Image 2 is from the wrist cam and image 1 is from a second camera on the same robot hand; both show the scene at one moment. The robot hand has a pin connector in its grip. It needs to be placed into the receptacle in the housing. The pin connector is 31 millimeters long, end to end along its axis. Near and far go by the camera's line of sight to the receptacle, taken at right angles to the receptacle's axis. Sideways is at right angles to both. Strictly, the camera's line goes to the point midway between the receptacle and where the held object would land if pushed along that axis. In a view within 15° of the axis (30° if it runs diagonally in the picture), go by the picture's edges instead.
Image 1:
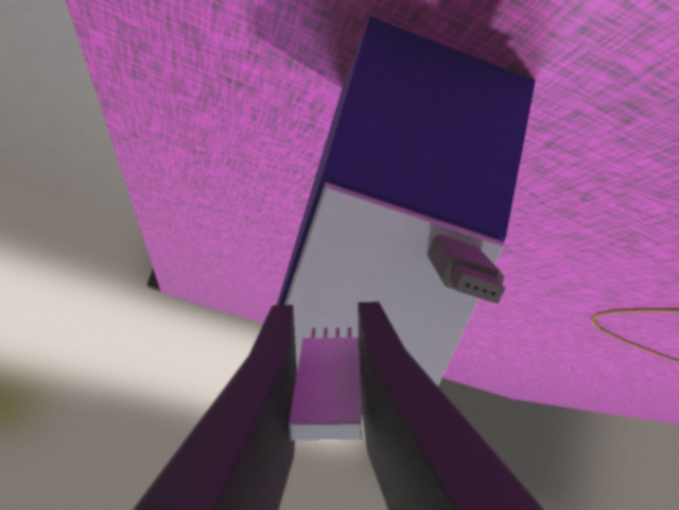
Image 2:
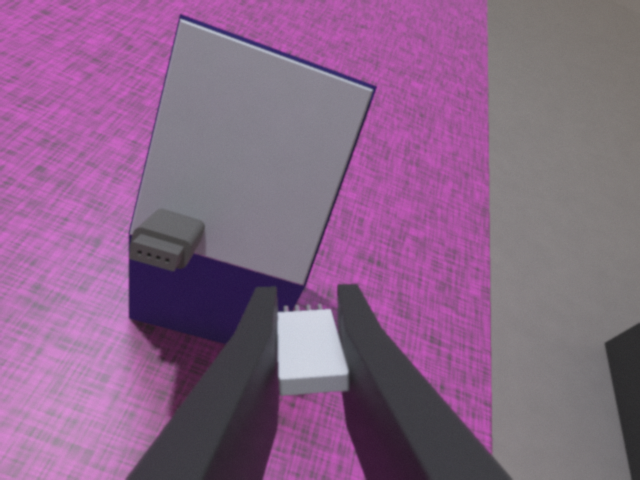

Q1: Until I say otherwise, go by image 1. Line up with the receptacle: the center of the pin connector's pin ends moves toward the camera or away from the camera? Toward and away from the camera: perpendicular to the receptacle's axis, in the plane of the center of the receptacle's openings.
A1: away

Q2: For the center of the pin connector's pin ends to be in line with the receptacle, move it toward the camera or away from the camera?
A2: away

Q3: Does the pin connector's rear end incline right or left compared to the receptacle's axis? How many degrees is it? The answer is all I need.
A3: left, 3°

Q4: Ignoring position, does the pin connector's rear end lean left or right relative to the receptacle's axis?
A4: left

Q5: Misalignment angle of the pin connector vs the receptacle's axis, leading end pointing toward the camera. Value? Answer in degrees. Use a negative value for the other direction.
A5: 1

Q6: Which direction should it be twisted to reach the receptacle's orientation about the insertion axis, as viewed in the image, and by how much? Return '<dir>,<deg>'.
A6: clockwise,20

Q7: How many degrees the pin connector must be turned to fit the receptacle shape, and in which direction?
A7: 20° clockwise

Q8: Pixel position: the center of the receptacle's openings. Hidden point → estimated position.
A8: (480, 289)

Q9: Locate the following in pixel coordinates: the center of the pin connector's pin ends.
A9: (331, 329)

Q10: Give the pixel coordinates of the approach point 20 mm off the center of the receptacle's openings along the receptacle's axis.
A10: (506, 323)

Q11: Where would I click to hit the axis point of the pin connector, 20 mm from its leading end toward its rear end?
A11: (328, 386)

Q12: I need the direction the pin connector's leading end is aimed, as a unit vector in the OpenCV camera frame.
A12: [0.01, -0.37, 0.93]

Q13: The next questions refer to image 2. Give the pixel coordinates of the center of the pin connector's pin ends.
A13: (302, 306)

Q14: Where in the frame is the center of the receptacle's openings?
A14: (153, 256)

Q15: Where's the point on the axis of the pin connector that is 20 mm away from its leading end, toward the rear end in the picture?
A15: (309, 350)

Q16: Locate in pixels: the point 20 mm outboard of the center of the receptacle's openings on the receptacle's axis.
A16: (129, 285)

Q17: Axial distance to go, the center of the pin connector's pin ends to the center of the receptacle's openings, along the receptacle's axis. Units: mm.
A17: 27 mm

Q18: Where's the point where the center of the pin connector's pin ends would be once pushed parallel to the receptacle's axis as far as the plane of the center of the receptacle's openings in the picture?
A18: (301, 263)

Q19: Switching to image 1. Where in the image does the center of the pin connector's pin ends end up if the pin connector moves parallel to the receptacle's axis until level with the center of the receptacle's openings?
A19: (330, 280)
